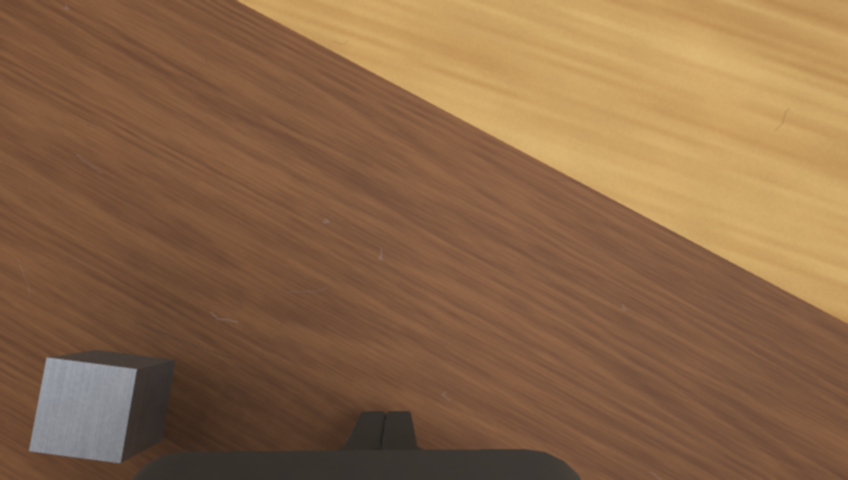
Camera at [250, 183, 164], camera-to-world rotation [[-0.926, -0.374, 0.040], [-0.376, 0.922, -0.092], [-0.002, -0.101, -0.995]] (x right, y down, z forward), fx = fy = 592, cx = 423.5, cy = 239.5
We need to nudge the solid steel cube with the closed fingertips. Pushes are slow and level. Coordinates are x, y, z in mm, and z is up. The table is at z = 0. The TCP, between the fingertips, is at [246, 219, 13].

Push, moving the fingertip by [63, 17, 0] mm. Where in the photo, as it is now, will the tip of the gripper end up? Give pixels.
[127, 406]

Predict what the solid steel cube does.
It slides along with almost no turn.

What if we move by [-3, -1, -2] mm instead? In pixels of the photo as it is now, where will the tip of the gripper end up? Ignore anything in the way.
[399, 441]
